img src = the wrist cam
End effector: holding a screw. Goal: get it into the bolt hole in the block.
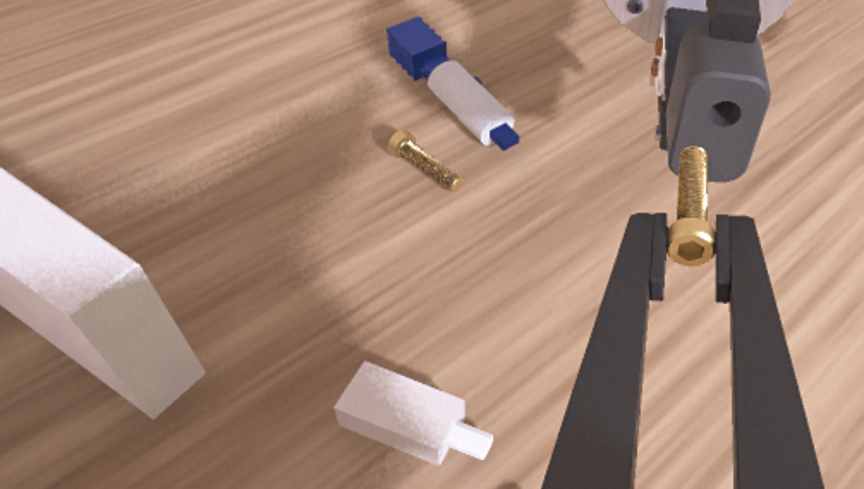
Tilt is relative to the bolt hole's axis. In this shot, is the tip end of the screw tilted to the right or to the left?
It's tilted to the right.
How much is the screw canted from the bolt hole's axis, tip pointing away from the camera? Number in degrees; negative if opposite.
6
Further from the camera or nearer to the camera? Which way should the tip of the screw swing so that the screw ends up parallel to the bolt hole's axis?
Nearer
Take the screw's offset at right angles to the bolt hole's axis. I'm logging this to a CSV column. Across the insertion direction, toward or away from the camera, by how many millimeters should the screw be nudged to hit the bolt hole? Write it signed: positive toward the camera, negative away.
1
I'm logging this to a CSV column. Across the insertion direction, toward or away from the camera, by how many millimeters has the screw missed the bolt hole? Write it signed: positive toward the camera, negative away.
-1
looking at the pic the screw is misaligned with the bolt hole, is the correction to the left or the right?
to the right
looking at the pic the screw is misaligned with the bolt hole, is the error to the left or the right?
to the left
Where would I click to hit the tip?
[693, 156]
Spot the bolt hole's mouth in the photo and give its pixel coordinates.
[724, 114]
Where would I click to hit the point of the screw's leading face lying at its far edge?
[694, 167]
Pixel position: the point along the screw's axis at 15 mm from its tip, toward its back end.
[692, 202]
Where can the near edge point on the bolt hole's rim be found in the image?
[723, 101]
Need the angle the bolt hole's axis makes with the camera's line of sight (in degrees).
40
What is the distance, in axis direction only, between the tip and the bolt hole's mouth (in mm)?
11
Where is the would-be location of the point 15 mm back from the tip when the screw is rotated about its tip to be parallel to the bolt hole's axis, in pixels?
[697, 208]
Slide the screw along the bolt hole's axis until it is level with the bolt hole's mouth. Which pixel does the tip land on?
[691, 122]
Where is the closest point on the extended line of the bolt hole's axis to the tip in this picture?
[729, 148]
